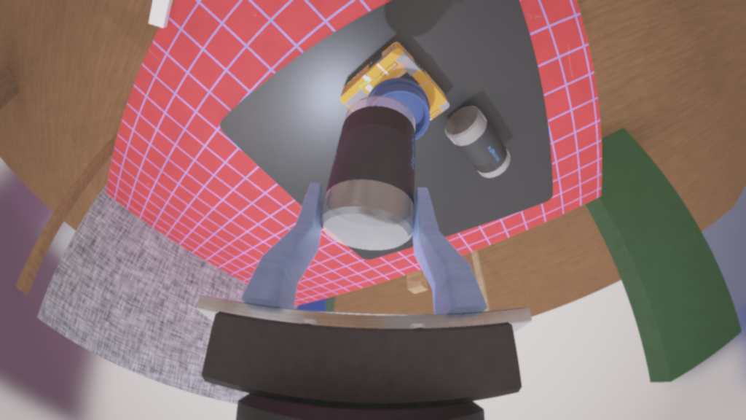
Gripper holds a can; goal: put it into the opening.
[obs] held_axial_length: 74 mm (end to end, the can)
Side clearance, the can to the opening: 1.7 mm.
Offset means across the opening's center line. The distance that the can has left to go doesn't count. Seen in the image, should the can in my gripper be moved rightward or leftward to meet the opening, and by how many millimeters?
Rightward, 13.4 mm

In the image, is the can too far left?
Yes

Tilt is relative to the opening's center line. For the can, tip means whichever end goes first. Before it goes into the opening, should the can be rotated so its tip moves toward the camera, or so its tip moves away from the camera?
It should be rotated so its tip moves away from the camera.

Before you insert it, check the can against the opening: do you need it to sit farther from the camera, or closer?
Farther

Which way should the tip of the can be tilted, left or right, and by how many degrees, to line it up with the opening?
Left, 6 degrees

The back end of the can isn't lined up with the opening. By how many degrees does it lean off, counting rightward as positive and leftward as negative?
-6°

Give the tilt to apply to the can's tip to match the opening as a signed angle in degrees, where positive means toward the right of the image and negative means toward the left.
-6°
